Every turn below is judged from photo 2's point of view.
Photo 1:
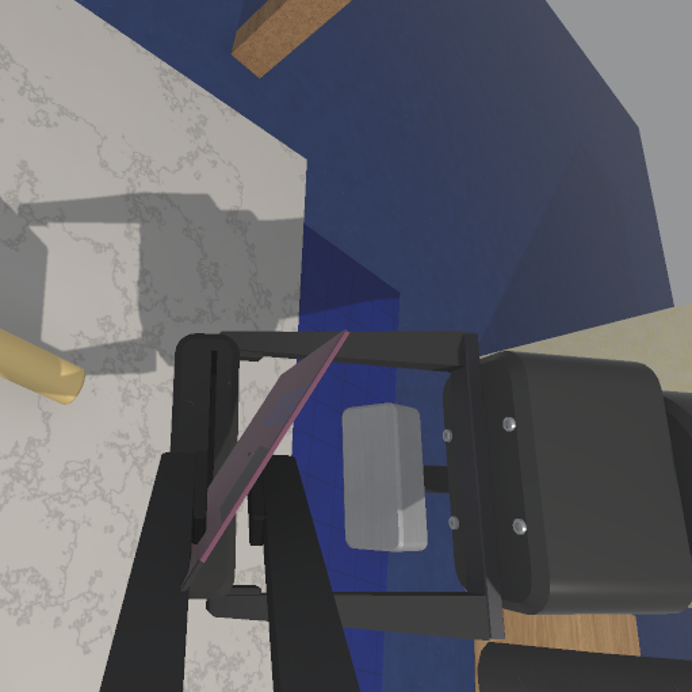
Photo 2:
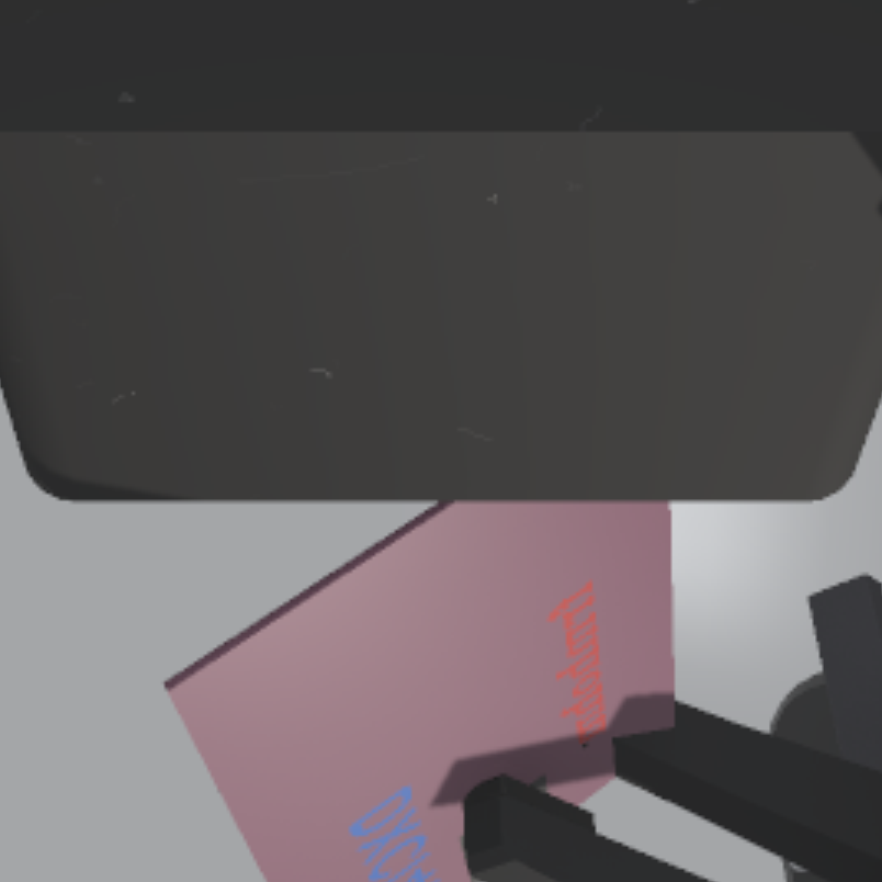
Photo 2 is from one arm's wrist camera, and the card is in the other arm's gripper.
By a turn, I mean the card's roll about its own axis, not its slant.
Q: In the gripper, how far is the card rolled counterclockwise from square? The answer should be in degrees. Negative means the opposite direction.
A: 32
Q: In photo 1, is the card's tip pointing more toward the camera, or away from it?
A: away
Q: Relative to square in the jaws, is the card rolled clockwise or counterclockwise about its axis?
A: counterclockwise
